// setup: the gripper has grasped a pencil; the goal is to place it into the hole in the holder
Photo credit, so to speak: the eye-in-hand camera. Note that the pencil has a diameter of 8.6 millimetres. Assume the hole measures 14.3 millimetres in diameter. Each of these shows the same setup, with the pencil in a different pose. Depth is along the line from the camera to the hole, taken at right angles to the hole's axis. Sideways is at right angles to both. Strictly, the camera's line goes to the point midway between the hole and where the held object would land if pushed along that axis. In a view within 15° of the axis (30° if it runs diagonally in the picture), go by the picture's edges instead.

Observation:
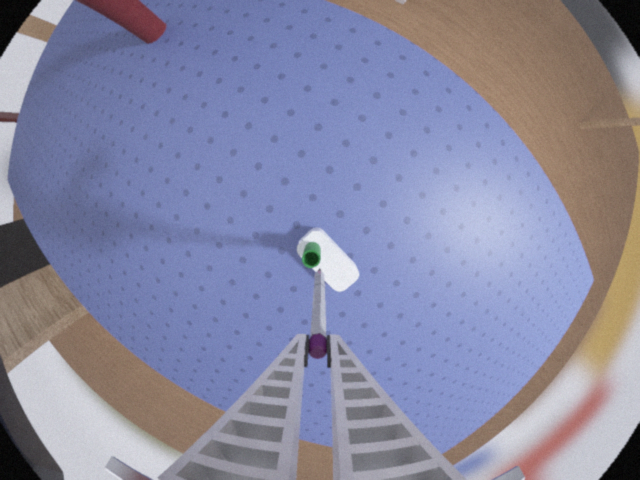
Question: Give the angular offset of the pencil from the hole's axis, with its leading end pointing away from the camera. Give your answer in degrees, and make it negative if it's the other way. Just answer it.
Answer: 0.0

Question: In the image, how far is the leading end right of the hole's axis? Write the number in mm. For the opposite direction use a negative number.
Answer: 8.5

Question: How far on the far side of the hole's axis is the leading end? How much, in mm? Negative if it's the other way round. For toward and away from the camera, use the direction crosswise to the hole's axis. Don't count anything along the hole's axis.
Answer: 4.8

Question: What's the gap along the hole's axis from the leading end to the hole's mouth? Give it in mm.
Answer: Hard to tell from this far: about 0 to 13 mm. A closer look would settle it.

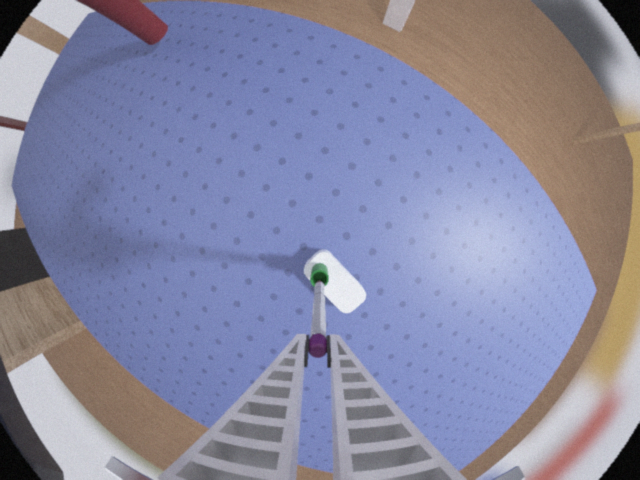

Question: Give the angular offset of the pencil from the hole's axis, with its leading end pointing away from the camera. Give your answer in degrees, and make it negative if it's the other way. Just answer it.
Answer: -0.4

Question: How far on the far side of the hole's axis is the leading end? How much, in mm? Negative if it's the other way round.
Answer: 0.4

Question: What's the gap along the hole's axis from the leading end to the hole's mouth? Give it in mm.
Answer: Hard to tell from this far: about 0 to 8 mm. A closer look would settle it.

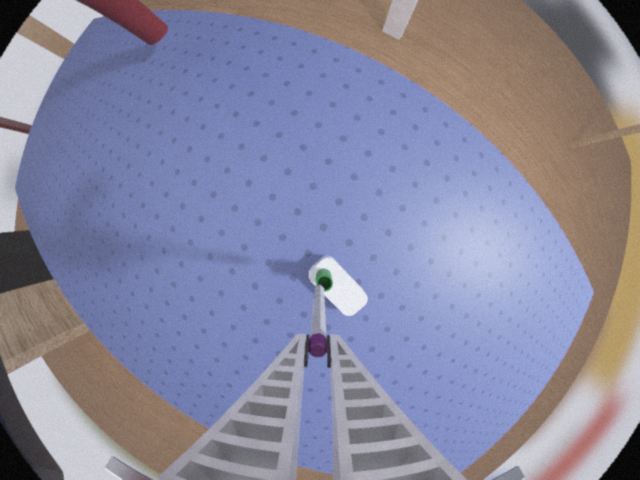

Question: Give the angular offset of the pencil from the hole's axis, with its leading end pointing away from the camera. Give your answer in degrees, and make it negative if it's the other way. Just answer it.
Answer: 0.0

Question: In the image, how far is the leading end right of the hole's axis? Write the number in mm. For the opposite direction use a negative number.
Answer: -4.9

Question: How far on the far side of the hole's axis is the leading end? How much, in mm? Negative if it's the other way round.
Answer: -3.7

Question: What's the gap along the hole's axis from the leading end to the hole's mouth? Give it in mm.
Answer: Hard to tell from this far: about 0 to 21 mm. A closer look would settle it.

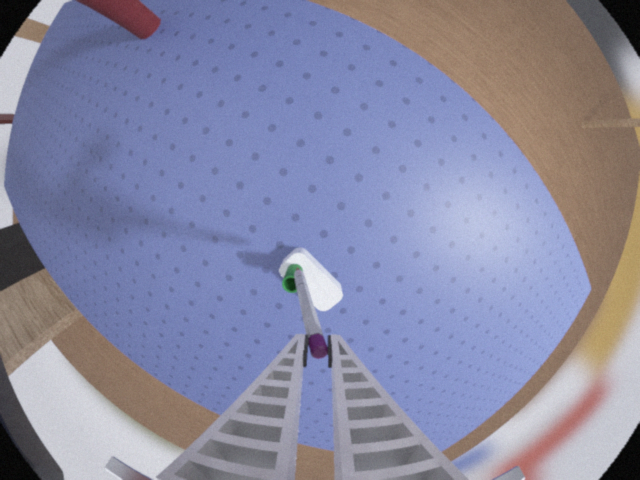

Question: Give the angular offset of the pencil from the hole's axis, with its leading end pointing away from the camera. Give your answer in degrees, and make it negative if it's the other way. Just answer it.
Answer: 3.7

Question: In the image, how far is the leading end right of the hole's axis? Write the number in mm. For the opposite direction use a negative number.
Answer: 1.0

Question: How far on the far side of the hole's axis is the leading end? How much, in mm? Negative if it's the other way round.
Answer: -19.9

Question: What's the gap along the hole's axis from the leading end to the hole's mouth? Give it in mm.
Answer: 1.7 mm

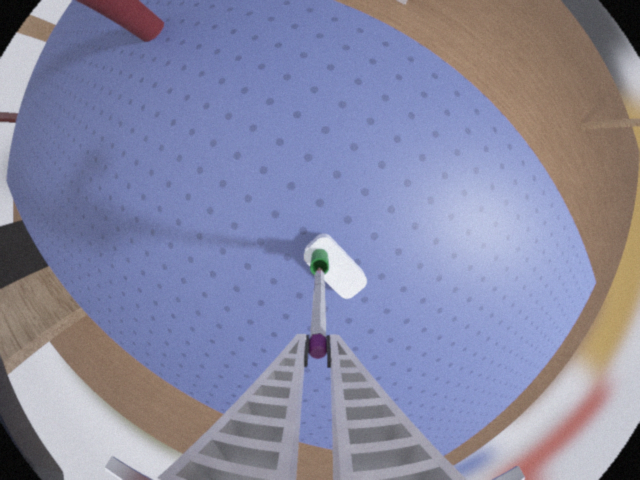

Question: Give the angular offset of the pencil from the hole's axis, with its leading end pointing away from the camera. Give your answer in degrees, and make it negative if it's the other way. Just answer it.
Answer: 0.0

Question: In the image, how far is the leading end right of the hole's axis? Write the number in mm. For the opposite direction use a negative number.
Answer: 0.0

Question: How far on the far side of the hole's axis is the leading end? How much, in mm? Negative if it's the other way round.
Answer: 0.0

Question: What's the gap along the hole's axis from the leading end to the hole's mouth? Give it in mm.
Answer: Hard to tell from this far: about 0 to 5 mm. A closer look would settle it.

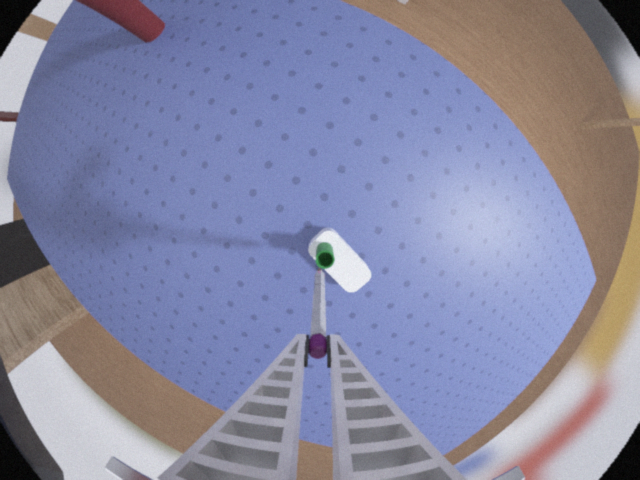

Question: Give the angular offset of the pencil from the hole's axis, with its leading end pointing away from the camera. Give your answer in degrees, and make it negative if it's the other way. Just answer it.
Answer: 0.0

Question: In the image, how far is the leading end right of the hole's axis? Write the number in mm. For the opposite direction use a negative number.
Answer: -5.2

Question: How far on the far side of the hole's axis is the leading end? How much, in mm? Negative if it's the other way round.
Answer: 6.3

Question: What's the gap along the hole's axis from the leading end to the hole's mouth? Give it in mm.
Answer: Hard to tell from this far: about 0 to 9 mm. A closer look would settle it.

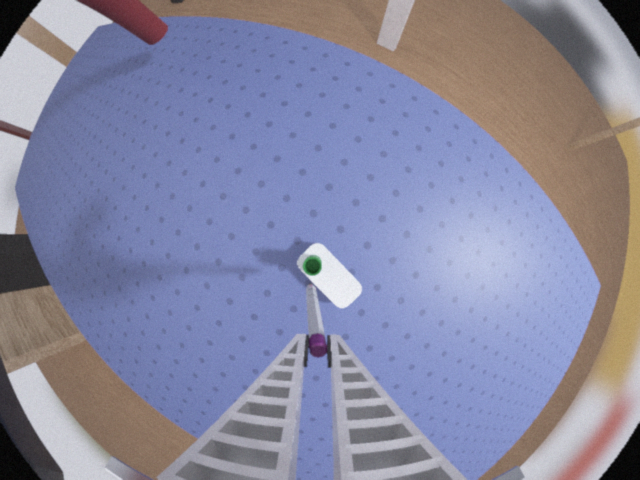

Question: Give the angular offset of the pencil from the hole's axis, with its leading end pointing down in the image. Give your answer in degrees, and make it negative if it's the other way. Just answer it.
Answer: -5.1

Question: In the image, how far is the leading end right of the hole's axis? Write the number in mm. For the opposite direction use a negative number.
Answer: -2.1

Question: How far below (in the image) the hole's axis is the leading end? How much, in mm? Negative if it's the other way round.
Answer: 16.1

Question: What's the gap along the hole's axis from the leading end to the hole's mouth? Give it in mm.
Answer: Hard to tell when looking along the axis: about 0 to 4 mm. A look from the side would help.

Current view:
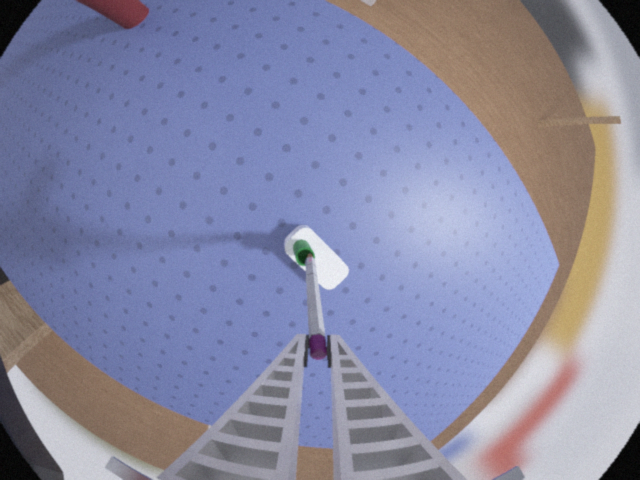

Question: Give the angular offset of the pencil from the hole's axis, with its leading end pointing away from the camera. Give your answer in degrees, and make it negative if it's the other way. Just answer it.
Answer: -5.2

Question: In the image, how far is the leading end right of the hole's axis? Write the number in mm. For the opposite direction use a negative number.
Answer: 5.1

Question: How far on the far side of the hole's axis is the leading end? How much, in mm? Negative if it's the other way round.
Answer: -2.3

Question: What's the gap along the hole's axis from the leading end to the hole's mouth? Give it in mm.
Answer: Hard to tell from this far: about 0 to 5 mm. A closer look would settle it.
